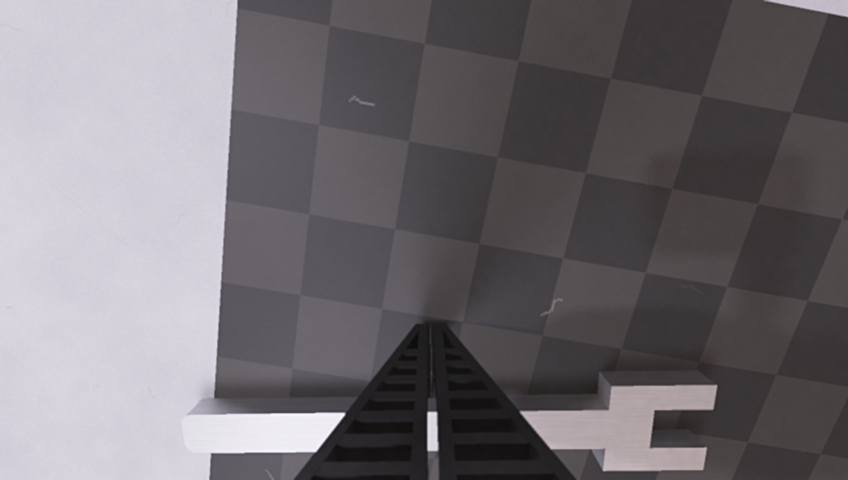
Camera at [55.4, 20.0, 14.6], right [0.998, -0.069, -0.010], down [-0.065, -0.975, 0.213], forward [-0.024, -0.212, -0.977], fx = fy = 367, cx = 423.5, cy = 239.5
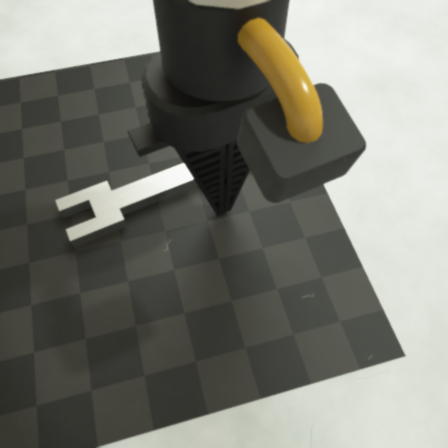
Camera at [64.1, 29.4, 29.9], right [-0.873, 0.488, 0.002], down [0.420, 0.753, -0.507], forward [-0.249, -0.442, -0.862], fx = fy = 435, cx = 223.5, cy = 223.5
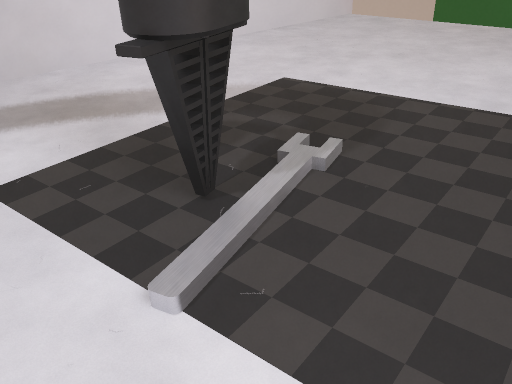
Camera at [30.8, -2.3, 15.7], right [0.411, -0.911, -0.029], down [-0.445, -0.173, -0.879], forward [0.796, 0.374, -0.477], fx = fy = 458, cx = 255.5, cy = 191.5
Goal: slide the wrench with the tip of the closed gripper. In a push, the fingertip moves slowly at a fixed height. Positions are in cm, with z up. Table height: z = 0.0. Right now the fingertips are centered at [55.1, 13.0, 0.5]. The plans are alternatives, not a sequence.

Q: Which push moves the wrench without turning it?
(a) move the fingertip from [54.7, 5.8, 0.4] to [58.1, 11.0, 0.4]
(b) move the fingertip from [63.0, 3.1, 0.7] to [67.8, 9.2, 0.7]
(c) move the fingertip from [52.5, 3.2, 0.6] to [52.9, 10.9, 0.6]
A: (a)
